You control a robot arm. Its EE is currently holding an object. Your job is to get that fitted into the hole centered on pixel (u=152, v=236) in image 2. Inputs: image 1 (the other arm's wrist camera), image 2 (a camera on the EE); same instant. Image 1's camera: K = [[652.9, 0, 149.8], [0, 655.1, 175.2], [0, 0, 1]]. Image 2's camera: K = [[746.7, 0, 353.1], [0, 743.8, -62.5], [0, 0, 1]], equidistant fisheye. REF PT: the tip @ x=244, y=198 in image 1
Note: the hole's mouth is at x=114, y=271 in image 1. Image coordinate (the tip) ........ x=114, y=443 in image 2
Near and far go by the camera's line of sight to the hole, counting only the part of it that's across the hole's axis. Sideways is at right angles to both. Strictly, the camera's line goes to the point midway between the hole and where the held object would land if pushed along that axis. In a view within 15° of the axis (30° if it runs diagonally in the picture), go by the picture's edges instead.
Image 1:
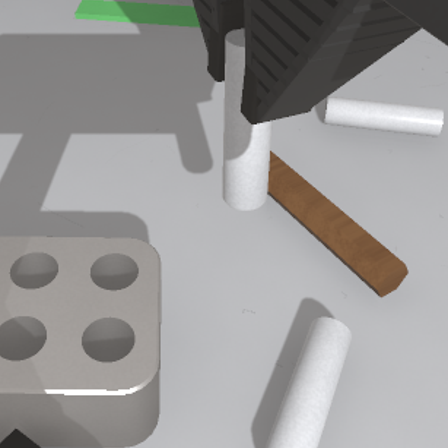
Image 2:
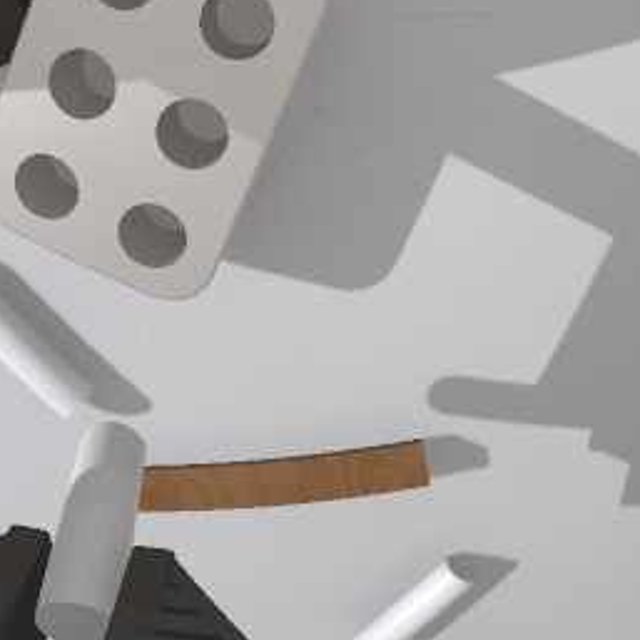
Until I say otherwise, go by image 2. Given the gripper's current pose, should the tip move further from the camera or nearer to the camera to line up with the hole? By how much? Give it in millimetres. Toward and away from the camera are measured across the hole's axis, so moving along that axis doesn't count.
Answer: nearer, 31.6 mm

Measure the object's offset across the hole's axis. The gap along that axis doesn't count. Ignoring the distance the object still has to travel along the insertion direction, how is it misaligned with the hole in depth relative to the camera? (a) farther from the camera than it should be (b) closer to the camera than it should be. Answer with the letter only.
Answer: a

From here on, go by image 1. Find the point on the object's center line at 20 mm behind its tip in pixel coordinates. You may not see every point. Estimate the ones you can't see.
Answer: x=247, y=127

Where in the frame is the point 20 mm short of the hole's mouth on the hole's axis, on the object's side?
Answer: x=110, y=214

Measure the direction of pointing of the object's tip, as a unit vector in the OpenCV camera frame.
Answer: [0.05, 0.82, 0.57]

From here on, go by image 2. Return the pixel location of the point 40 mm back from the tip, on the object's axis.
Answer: x=79, y=617

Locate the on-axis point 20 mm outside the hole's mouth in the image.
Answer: x=123, y=284

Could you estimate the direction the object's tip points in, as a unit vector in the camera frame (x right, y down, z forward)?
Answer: [-0.15, 0.01, 0.99]

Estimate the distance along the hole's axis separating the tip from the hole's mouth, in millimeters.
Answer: 18.6 mm

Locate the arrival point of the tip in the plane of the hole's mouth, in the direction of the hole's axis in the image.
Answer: x=138, y=386

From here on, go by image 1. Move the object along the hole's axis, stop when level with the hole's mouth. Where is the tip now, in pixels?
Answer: x=238, y=251

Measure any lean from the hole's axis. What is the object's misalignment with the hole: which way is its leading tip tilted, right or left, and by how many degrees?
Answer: Right, 2 degrees

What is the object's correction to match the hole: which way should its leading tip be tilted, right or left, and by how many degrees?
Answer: Left, 2 degrees

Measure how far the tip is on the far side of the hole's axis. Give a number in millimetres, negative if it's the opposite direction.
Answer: 8.4

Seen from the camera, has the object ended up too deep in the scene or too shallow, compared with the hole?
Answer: Too deep
